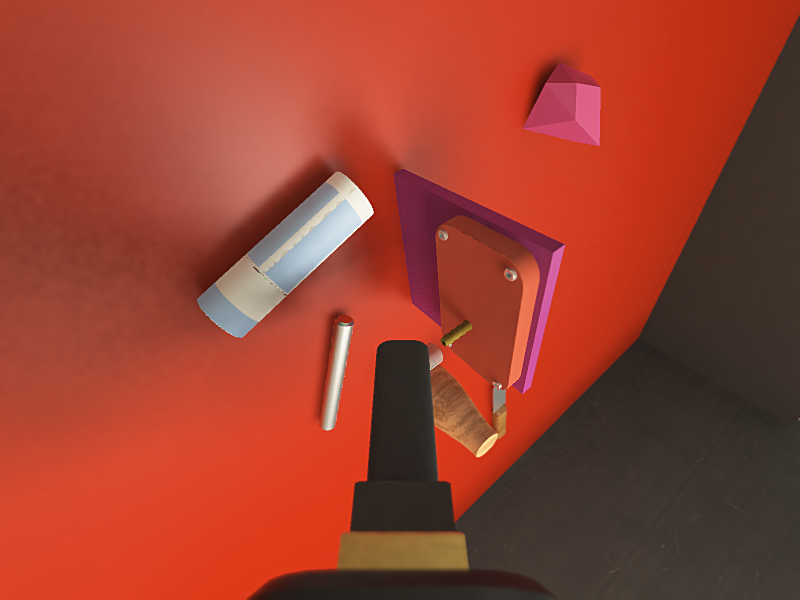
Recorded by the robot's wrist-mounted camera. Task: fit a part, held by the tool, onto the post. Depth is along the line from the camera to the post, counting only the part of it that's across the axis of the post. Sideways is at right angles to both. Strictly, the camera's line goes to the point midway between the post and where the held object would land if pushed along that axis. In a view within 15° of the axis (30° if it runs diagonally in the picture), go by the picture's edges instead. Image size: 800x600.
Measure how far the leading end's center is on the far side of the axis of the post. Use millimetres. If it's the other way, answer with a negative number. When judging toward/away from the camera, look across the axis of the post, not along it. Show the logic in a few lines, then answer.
Leading end at (435, 352), post at (443, 342)
Gap along the axis ≈ 5.8 mm
Pushed straight on, it lands at (445, 344)
Its miss has a component of 0.6 px toward the camera
Scale that way ≈ 0.93 px/mm
Offset = 0.6 / 0.93 = 0.6 mm
Answer: -0.6

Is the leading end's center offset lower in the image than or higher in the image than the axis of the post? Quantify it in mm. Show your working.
Leading end at (435, 352), post at (443, 342)
Gap along the axis ≈ 5.8 mm
Pushed straight on, it lands at (445, 344)
Its miss has a component of 3.1 px down in the image
Scale that way ≈ 2.38 px/mm
Offset = 3.1 / 2.38 = 1.3 mm
Answer: Lower, 1.3 mm

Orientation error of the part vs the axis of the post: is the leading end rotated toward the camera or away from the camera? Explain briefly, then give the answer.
If it were straight, the part would be seen about 69° from end-on
It's seen about 58° from end-on
Its back end leans 69 - 58 = 11° toward the camera, so its leading end points away from the camera
Answer: Away
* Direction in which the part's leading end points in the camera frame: [0.73, -0.43, 0.52]
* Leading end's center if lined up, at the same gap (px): (432, 350)
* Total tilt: 10°
